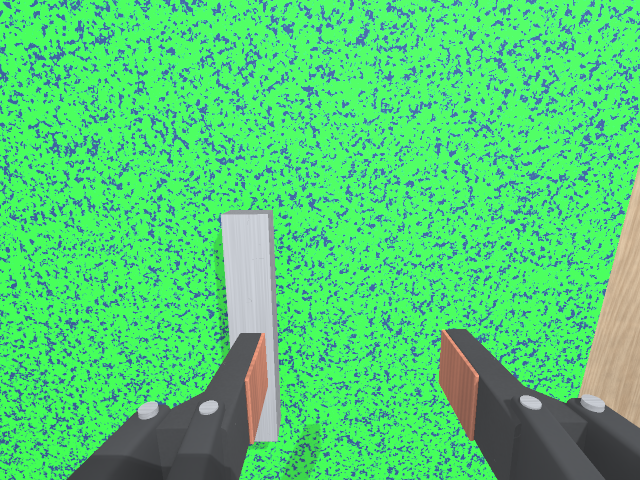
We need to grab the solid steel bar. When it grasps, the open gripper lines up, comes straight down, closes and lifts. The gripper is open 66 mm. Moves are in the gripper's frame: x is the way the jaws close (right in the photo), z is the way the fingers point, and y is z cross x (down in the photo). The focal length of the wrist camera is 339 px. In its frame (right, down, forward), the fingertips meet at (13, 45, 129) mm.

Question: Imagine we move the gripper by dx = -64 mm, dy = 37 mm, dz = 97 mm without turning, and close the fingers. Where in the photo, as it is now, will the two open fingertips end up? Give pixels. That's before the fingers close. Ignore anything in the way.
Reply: (199, 331) and (295, 330)

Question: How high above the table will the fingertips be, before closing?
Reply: 6 mm

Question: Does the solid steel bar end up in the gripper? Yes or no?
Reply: Yes

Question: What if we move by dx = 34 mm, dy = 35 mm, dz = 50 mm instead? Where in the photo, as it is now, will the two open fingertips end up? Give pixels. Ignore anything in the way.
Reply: (347, 364) and (468, 362)

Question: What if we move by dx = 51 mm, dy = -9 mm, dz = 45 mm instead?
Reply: (379, 292) and (510, 290)
